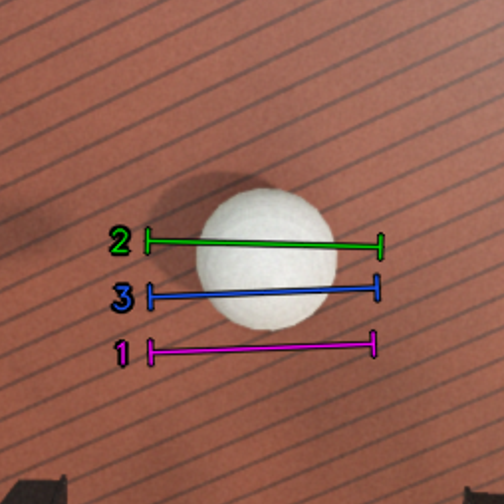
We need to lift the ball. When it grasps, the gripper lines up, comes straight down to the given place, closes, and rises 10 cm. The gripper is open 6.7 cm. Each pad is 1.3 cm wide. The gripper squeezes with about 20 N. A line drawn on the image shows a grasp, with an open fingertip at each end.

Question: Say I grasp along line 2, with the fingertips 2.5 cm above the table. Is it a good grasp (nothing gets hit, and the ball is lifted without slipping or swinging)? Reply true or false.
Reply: true
